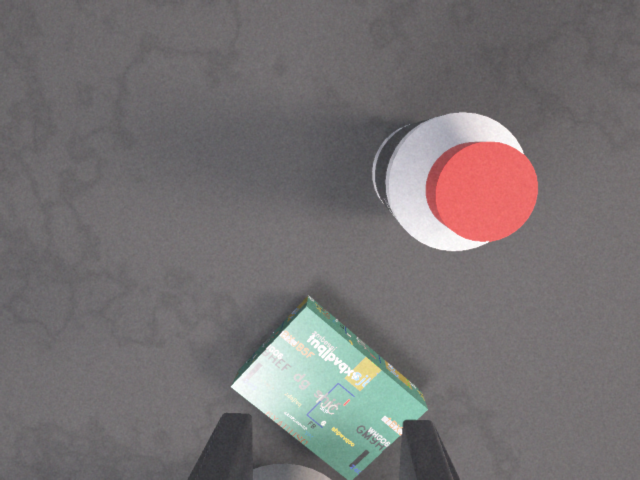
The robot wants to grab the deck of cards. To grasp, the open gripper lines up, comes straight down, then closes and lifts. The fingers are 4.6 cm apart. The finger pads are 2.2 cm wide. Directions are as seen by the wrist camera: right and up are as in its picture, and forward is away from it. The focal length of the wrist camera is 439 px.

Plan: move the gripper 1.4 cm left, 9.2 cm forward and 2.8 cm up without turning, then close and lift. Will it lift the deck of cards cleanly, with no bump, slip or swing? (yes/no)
no

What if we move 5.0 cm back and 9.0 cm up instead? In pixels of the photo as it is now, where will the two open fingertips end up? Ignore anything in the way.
[214, 115] and [447, 119]

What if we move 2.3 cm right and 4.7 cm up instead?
[325, 297] and [473, 302]

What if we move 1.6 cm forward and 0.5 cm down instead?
[259, 439] and [391, 444]

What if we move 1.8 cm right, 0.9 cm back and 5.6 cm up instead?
[308, 271] and [467, 275]

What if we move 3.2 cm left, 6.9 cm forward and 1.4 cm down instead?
[208, 407] and [305, 410]
